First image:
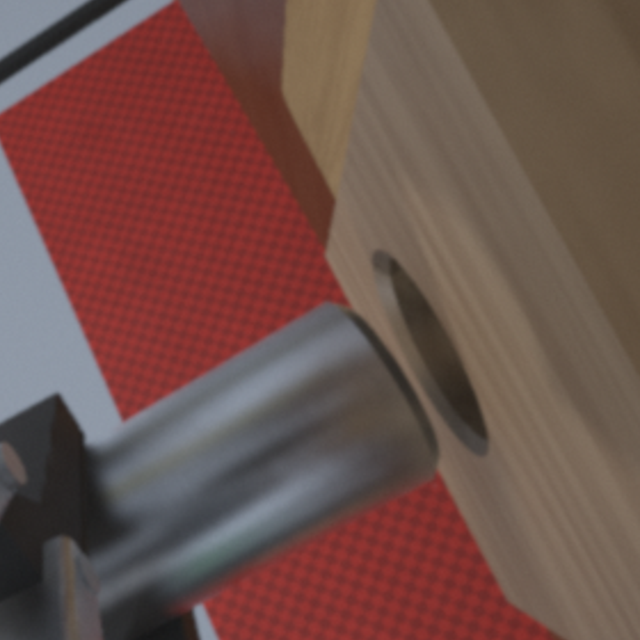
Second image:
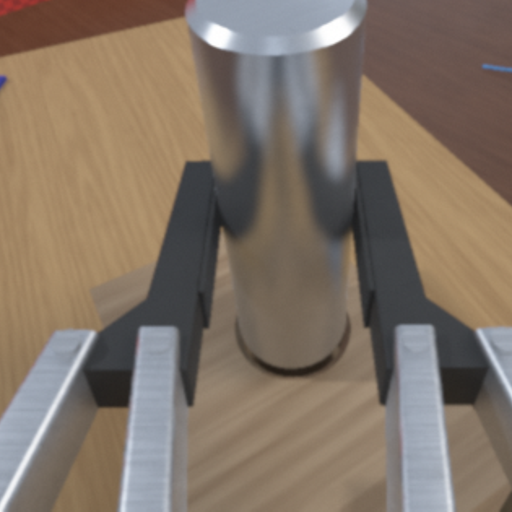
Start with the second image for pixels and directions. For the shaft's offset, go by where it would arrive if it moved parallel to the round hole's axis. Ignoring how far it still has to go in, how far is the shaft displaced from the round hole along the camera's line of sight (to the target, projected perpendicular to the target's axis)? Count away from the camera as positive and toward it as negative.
-2.9 mm
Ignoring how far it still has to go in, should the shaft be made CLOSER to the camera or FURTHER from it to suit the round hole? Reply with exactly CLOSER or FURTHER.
FURTHER
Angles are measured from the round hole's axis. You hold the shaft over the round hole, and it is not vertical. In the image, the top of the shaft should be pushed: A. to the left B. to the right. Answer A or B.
B
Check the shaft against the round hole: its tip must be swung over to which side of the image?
Left
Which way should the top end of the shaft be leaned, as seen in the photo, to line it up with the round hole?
Right
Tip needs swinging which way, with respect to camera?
Toward the camera.
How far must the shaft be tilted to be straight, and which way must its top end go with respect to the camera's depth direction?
4 degrees, top end away from the camera
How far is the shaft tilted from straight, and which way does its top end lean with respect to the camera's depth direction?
4 degrees, top end toward the camera
